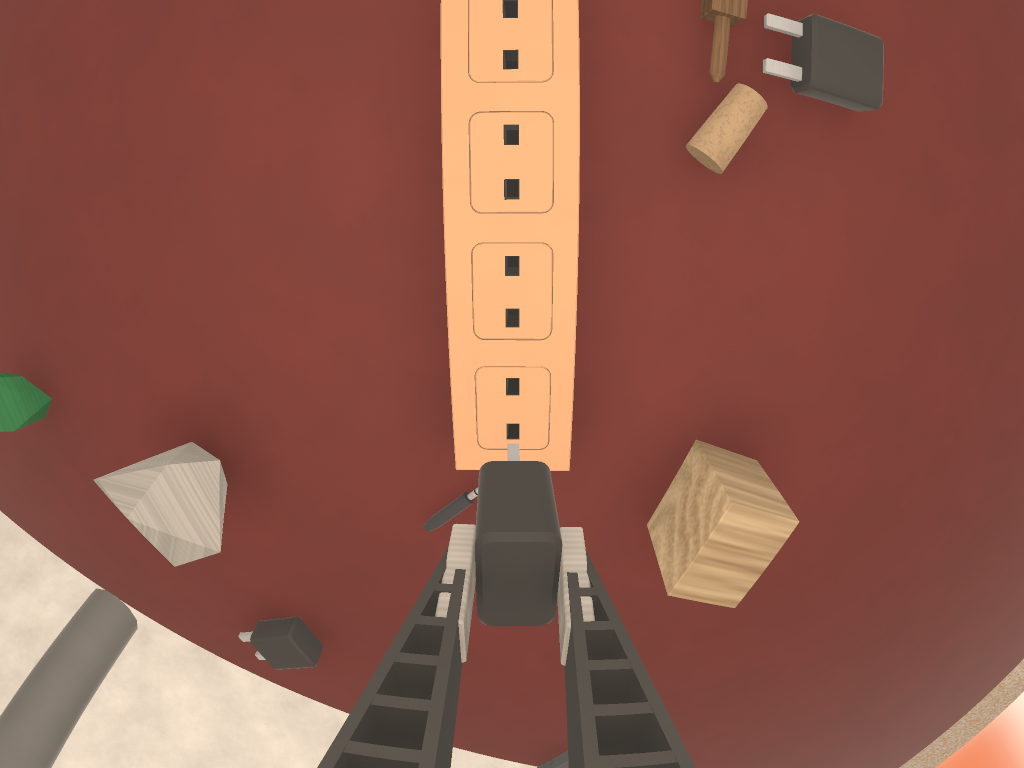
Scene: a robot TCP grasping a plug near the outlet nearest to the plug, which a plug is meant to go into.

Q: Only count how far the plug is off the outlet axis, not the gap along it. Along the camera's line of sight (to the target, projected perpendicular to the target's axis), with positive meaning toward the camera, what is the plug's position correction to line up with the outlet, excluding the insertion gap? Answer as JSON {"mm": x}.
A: {"mm": 6}
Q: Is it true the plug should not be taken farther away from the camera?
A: Yes
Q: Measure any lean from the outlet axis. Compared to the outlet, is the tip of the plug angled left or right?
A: Left.
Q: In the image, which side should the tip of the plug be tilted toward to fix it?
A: Right
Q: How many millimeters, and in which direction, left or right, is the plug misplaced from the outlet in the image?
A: 1 mm, right
